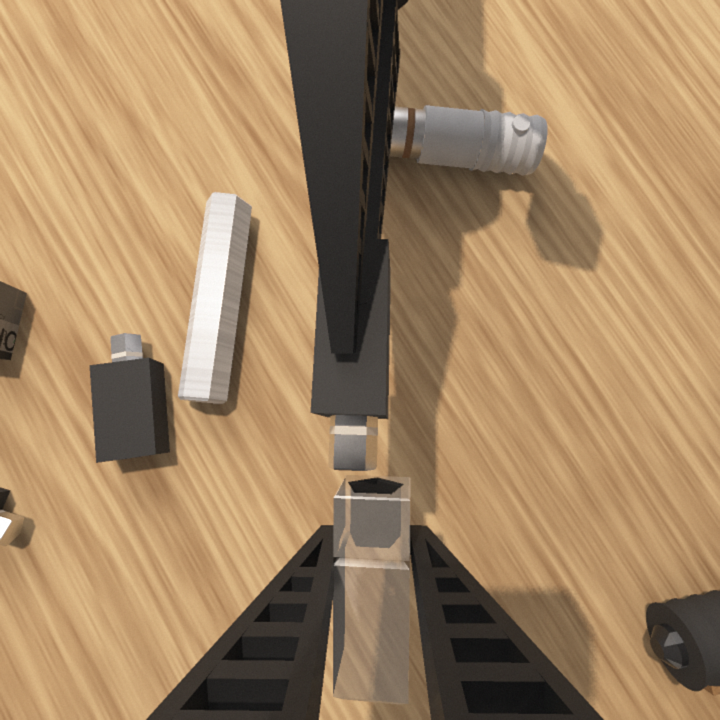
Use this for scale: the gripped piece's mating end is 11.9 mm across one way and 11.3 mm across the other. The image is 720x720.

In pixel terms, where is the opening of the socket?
x=374, y=485
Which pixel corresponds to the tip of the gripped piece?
x=351, y=469
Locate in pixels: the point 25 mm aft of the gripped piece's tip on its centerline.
x=355, y=365
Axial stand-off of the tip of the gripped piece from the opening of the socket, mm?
3.8 mm
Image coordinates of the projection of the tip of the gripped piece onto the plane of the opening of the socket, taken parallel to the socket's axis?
x=351, y=484
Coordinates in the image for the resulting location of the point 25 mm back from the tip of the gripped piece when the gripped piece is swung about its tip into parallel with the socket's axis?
x=352, y=364
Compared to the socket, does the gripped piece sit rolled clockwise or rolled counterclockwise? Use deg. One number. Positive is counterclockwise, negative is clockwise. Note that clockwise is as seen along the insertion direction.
1
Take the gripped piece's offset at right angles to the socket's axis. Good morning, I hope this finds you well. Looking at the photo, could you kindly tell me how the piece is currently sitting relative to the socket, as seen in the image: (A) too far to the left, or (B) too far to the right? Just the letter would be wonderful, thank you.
A
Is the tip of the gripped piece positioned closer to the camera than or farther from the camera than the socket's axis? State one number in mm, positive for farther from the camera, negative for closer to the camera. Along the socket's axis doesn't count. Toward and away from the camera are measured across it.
0.5
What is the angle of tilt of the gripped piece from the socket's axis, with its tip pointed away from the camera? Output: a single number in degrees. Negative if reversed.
-11
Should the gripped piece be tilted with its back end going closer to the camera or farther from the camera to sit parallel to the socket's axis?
Closer
